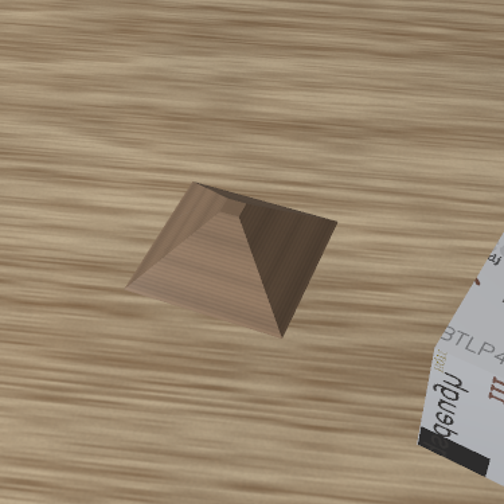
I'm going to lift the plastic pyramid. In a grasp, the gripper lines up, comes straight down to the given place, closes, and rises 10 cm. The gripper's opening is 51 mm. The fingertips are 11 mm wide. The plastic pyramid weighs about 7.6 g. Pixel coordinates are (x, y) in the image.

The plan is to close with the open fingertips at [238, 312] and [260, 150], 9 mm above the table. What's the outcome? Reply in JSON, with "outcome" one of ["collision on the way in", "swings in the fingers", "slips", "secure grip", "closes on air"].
{"outcome": "slips"}
